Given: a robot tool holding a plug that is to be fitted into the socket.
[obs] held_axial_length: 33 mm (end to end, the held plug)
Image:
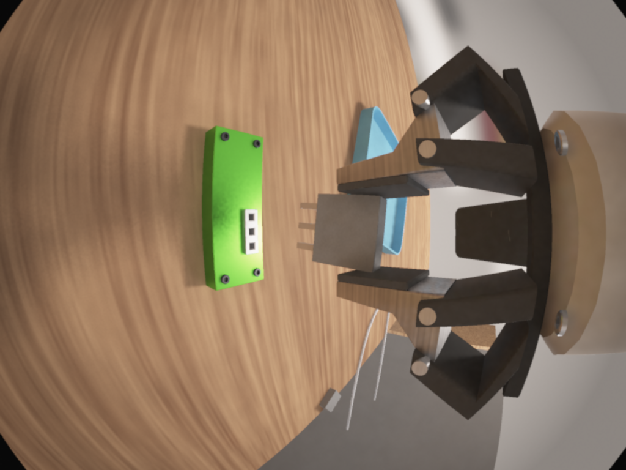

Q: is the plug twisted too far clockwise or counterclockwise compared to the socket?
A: clockwise

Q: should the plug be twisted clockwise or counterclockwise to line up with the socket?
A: counterclockwise

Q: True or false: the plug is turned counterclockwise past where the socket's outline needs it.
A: False

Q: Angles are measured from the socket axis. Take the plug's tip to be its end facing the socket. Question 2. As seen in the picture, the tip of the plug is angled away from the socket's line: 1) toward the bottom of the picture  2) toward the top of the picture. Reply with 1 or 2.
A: 2

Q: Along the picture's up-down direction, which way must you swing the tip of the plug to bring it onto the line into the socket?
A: Downward

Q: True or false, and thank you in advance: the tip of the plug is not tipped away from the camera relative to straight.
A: True

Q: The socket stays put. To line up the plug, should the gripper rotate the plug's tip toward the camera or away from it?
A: Rotate the tip 6° away from the camera.

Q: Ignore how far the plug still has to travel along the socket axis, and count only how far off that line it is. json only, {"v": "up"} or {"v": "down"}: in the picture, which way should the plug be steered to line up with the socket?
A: {"v": "down"}

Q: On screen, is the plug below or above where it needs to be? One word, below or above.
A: above

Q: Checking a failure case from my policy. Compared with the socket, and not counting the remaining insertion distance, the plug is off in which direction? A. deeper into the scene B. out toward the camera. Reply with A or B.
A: B

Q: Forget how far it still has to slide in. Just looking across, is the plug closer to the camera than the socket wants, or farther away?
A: closer

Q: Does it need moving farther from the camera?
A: Yes.
